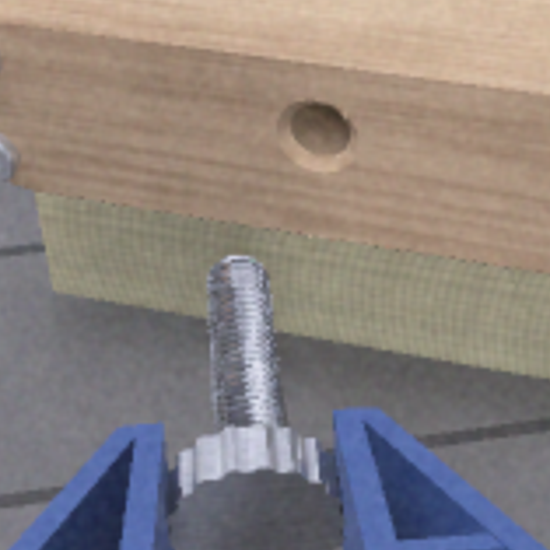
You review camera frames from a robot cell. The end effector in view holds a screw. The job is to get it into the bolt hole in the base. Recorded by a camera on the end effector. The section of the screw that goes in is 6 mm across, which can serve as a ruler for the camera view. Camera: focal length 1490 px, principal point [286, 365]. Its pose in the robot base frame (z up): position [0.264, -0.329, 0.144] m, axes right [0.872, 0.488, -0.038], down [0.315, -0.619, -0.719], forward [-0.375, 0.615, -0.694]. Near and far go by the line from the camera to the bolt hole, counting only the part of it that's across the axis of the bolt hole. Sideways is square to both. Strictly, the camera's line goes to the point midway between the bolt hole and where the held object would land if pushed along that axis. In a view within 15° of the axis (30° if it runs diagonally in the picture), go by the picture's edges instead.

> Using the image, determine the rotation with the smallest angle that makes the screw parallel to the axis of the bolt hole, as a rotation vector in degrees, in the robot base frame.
[1, 0, -21]

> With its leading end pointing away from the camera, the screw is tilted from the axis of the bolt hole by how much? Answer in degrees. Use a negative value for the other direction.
9.7

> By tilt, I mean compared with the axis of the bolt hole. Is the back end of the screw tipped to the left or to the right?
right

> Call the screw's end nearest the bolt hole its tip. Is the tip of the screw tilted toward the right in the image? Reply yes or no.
no

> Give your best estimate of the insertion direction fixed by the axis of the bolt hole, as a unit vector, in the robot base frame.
[-0.22, 0.98, 0.00]

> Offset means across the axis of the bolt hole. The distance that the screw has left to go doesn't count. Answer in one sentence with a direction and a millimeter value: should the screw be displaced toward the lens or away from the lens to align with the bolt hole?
It should be displaced 3 mm away from the lens.

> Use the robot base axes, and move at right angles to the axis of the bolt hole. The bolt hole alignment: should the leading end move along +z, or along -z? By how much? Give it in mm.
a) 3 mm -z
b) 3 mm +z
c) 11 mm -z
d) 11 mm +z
a

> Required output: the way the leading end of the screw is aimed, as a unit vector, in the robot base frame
[-0.55, 0.84, -0.02]

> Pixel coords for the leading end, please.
[238, 278]

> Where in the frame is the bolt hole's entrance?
[317, 137]

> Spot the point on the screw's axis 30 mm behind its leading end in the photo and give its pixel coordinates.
[255, 517]

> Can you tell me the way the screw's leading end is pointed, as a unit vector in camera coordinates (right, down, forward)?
[-0.07, -0.67, 0.74]

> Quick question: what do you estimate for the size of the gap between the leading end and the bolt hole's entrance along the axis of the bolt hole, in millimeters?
28 mm

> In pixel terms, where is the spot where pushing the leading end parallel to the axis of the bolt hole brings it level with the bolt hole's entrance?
[319, 112]
